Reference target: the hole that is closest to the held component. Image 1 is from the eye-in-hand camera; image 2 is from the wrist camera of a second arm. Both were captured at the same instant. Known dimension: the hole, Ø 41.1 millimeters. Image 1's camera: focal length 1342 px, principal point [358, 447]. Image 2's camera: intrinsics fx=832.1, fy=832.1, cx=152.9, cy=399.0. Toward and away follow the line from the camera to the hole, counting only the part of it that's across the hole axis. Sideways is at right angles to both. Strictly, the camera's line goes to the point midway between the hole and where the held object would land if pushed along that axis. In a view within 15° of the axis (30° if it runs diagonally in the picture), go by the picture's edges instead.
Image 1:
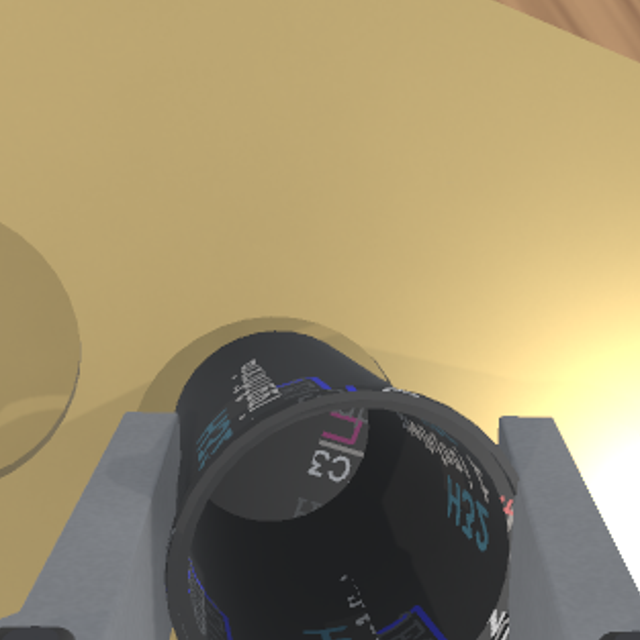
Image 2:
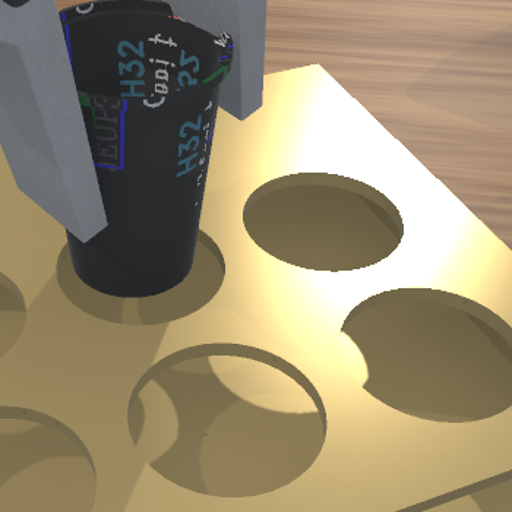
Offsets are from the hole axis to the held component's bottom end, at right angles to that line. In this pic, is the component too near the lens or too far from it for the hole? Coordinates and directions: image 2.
Too far

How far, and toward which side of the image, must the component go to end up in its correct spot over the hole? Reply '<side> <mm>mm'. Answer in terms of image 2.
right 2mm

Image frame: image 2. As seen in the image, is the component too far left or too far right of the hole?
Too far left

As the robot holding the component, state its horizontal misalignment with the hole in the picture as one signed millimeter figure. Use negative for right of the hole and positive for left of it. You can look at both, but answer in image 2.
+2 mm
